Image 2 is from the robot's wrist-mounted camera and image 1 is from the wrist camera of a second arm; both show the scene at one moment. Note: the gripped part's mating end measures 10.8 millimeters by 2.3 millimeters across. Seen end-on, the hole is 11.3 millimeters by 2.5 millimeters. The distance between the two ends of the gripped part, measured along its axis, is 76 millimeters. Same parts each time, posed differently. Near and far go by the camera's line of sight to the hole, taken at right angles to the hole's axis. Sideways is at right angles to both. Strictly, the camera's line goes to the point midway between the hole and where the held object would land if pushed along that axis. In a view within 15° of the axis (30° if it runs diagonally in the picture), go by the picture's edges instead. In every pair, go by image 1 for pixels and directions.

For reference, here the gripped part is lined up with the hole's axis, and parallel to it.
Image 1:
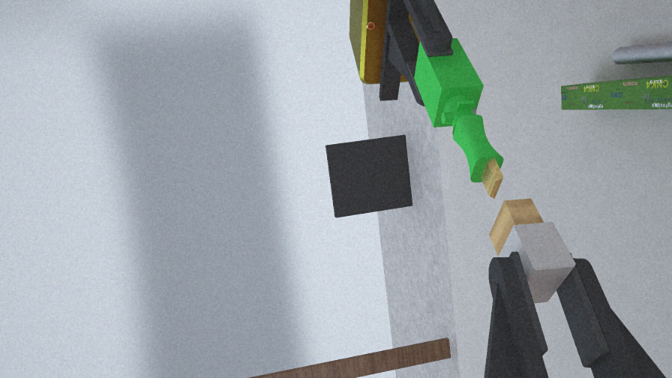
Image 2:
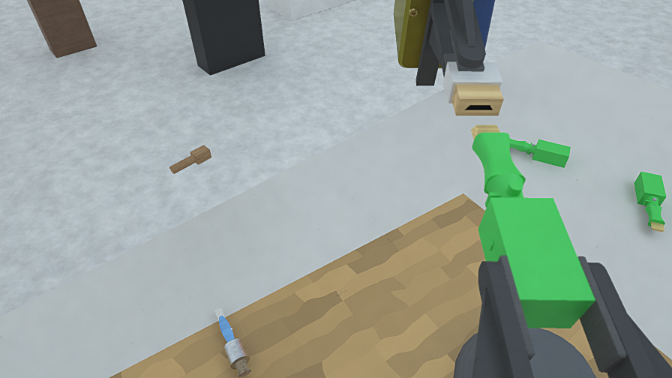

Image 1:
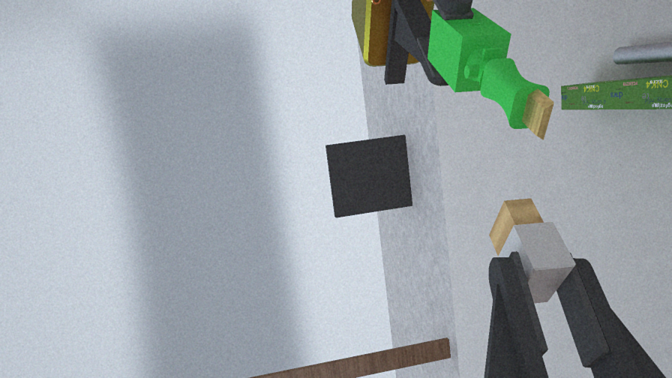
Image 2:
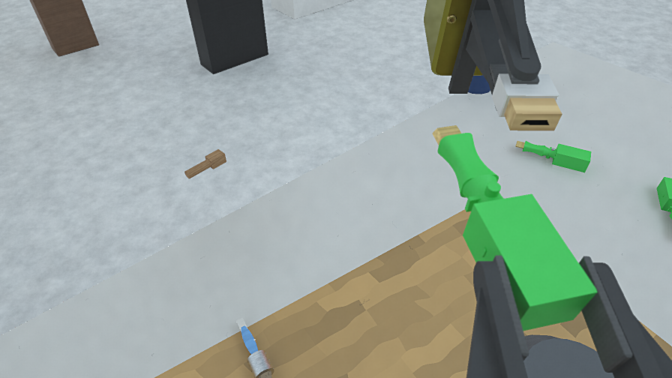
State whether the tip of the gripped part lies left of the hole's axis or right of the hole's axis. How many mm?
Right, 19.7 mm
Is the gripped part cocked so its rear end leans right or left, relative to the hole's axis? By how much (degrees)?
Left, 7°
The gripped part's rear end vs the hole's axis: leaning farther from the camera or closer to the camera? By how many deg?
Farther, 11°
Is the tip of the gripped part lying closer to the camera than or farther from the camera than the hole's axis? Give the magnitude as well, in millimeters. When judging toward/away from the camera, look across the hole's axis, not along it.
Closer, 28.1 mm
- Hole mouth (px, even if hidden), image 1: (509, 217)
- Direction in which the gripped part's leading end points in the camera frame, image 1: [0.11, 0.58, -0.81]
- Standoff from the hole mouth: 3.7 mm

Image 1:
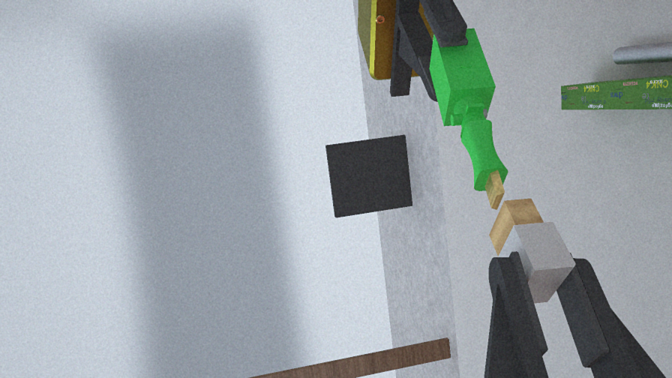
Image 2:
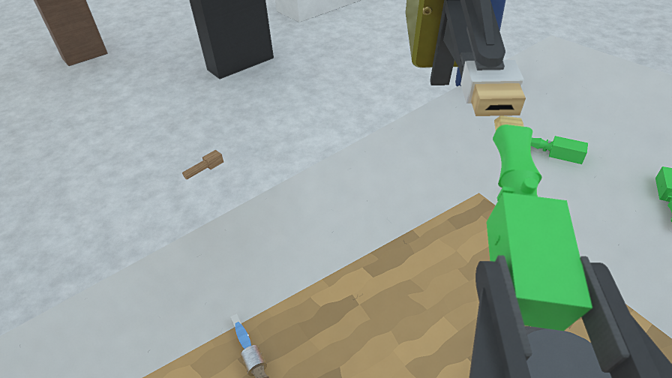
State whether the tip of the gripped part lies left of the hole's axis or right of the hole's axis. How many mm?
Left, 1.2 mm
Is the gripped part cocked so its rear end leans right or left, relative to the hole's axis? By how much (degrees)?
Right, 6°
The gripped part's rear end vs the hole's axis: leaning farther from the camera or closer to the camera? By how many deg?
Closer, 4°
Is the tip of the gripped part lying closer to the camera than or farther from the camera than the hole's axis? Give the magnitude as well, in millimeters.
Farther, 1.1 mm
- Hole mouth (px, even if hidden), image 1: (509, 217)
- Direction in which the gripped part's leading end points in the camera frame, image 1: [0.05, 0.82, -0.57]
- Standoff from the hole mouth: 7.6 mm
